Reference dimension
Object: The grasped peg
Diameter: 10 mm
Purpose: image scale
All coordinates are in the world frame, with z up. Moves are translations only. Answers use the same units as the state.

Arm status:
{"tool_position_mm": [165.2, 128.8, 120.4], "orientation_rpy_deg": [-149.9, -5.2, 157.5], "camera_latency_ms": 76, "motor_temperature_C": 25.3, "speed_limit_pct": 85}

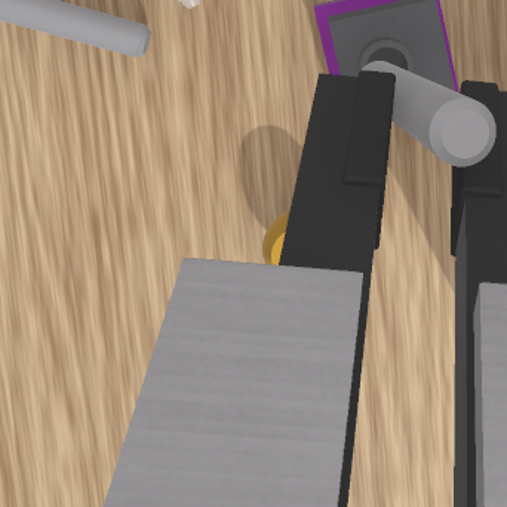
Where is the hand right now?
[165.2, 128.8, 120.4]
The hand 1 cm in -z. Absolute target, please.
[165.2, 128.8, 110.4]
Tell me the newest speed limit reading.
85%
